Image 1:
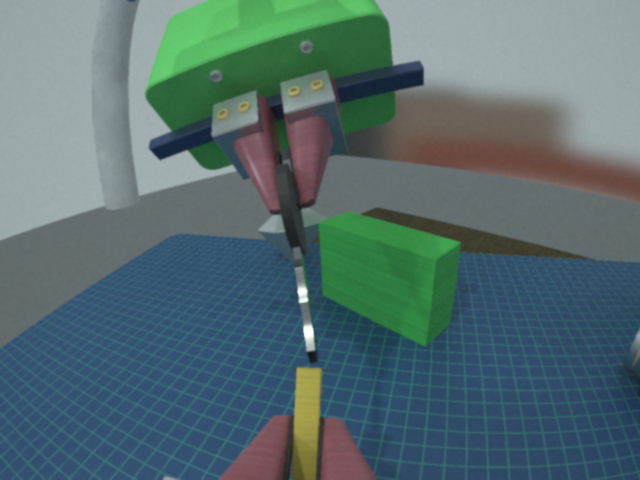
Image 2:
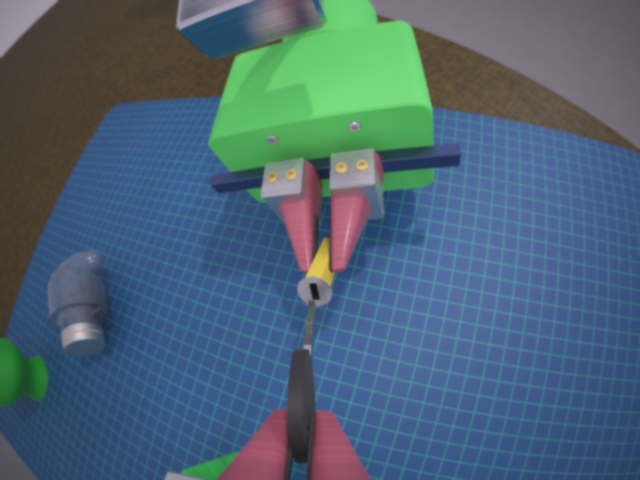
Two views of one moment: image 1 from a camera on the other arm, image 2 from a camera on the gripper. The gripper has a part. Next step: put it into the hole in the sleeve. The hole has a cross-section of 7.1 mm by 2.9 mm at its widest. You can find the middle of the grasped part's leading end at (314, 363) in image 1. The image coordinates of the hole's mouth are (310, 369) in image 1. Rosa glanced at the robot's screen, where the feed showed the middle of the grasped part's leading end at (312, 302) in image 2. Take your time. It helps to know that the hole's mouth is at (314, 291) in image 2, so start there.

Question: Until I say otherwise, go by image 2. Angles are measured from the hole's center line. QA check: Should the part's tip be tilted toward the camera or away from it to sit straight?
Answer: The tip should be tilted 6° toward the camera.
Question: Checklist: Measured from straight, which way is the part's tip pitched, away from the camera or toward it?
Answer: The tip is pitched 6° away from the camera.
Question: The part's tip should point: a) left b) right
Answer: b
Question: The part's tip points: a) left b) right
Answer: a
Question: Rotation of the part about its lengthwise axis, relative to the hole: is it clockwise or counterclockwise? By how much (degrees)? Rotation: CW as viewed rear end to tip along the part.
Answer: 6° clockwise
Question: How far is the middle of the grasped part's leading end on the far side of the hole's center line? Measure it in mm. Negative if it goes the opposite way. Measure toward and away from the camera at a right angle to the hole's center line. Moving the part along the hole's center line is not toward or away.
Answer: 3
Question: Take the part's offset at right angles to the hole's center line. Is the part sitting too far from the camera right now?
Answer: Yes
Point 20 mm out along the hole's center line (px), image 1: (313, 294)
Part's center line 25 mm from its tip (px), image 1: (301, 274)
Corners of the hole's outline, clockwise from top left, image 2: (308, 283), (316, 282), (320, 299), (312, 299)
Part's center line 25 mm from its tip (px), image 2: (308, 350)
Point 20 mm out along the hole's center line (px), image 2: (299, 328)
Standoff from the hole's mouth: 2 mm
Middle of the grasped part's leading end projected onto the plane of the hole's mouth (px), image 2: (314, 299)
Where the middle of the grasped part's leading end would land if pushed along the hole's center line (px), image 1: (313, 370)
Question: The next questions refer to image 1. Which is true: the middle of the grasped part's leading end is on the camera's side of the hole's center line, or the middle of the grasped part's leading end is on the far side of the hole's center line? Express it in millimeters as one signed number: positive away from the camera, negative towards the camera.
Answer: 3
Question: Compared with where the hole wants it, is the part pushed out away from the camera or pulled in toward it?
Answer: Pushed out
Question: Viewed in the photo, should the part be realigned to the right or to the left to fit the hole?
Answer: Left
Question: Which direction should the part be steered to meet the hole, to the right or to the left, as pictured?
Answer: It should be steered to the left.
